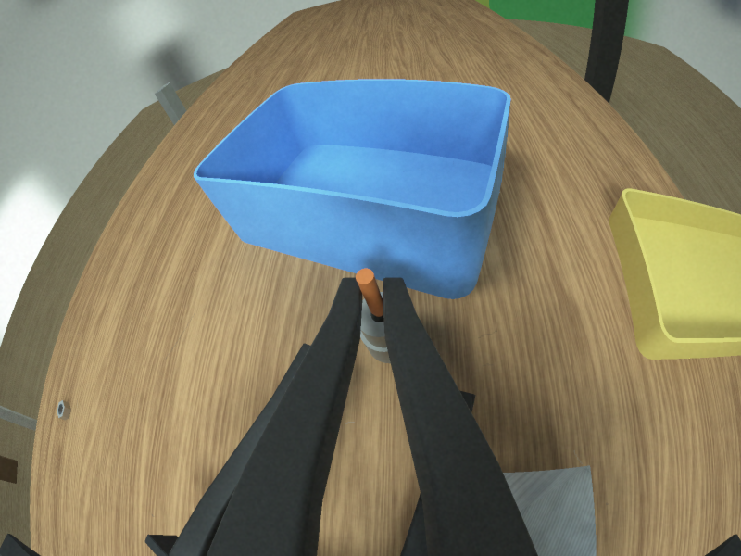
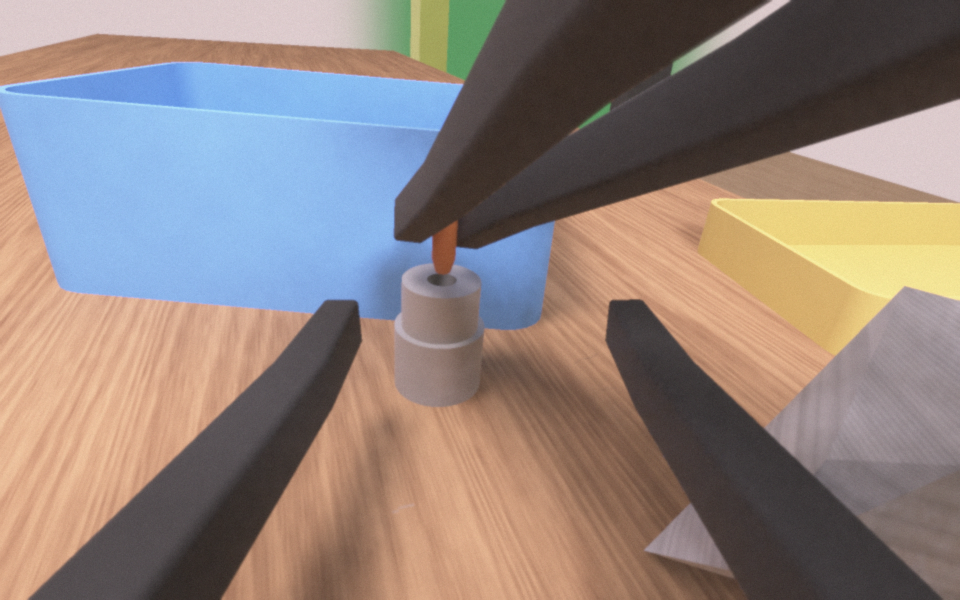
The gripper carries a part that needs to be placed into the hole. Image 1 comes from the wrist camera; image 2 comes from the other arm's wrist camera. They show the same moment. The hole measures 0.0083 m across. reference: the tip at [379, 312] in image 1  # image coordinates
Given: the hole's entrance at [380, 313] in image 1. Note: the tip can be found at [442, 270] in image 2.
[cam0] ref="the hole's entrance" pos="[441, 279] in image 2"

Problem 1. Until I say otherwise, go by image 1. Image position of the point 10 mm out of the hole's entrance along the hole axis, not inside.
[376, 303]
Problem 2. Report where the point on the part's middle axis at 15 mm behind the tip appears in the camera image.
[372, 295]
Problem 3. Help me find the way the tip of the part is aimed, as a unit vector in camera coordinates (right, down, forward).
[0.19, 0.52, 0.83]
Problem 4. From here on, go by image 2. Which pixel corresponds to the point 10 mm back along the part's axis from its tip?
[444, 236]
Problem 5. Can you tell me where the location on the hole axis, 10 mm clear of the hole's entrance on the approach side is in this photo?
[443, 246]
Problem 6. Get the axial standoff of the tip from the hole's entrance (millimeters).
3
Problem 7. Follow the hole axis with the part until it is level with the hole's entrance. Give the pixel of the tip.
[442, 280]
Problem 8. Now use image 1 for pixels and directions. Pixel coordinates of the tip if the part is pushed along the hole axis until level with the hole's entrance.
[380, 315]
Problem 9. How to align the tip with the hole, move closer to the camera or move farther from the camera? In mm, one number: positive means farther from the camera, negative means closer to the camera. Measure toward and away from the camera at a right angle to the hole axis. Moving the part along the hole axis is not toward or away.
1
